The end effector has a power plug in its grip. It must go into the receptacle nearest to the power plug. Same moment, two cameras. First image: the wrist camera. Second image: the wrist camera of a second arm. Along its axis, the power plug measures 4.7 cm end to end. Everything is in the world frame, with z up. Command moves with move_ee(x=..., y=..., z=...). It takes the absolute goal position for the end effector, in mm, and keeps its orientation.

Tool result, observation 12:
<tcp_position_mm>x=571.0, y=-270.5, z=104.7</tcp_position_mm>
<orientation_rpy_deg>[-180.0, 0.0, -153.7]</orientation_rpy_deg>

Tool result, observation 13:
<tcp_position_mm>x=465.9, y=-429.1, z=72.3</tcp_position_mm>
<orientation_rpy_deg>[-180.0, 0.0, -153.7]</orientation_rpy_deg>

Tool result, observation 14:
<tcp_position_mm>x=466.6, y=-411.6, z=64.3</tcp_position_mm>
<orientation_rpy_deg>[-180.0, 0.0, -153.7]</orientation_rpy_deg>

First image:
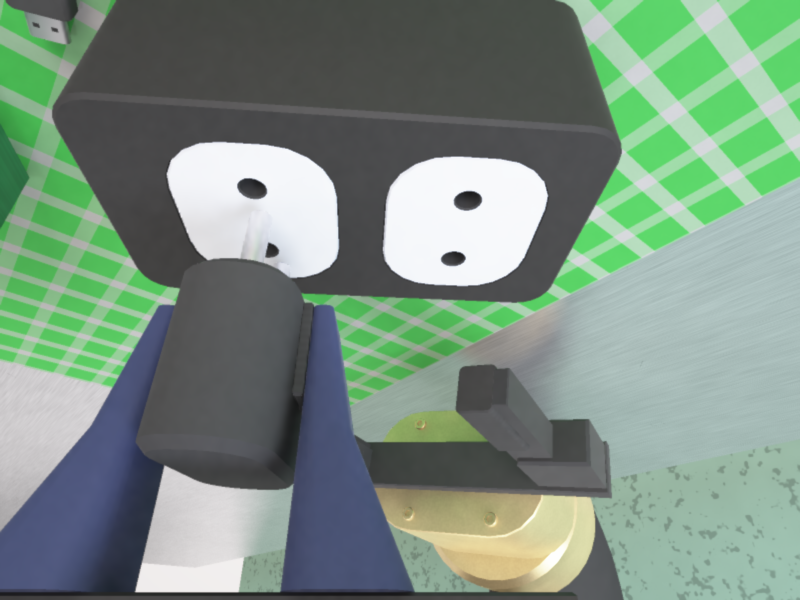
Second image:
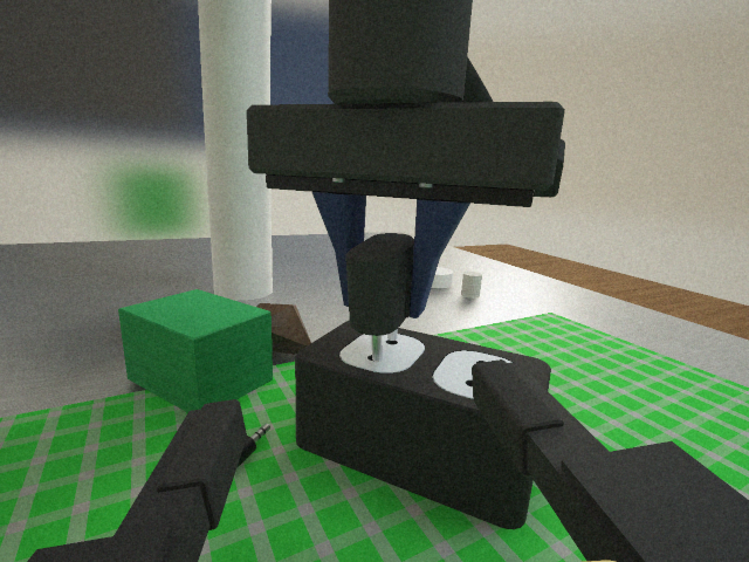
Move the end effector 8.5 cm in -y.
move_ee(x=466.6, y=-496.6, z=64.3)
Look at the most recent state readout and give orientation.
[-180.0, 0.0, -153.7]
